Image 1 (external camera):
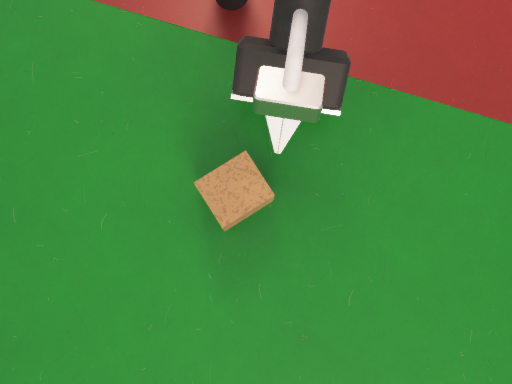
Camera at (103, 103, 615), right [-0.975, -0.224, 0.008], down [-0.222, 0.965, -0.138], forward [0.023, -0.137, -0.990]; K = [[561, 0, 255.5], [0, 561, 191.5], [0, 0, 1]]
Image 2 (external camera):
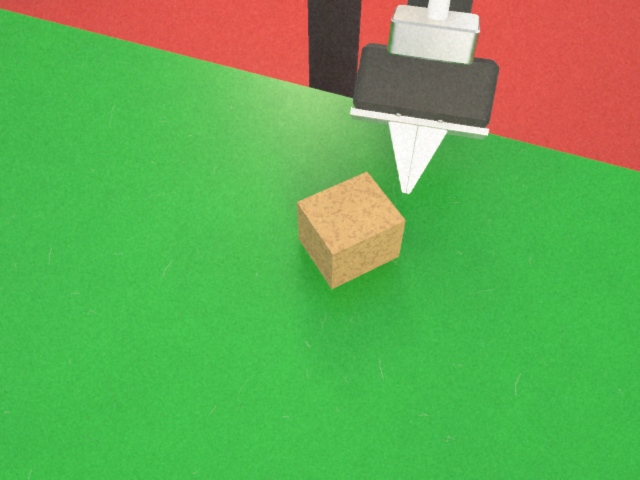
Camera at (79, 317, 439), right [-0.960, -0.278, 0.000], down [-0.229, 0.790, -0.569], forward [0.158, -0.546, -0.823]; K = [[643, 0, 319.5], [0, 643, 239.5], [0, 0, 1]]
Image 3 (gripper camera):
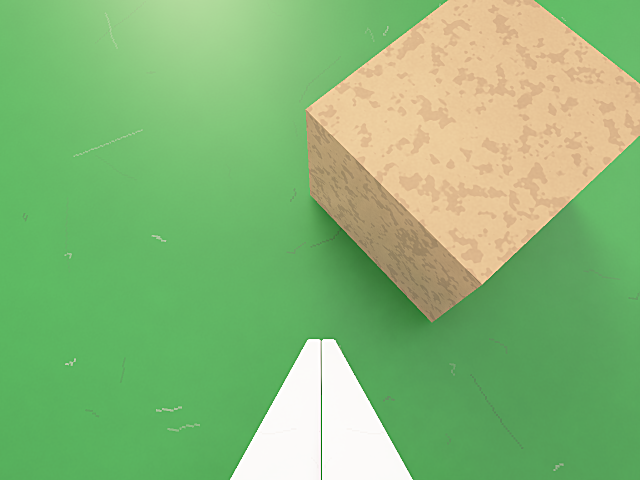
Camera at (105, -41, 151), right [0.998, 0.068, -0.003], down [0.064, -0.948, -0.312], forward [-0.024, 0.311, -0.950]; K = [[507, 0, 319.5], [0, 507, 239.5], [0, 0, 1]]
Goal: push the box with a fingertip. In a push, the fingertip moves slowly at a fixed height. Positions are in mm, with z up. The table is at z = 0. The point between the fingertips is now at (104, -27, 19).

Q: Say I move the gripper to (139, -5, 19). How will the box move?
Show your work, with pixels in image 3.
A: The push goes from (321, 350) to (455, 274).
In image 3, it goes mostly right.
The center of mass is at (459, 158). Projected to the push's height, it's at (454, 167).
The push's line passes below the center of mass.
Pushing right, below the center of mass, turns it counterclockwise.
Answer: It slides, and turns counterclockwise by about 10° (seen from above).

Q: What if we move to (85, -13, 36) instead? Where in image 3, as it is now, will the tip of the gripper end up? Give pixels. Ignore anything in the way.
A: (245, 274)
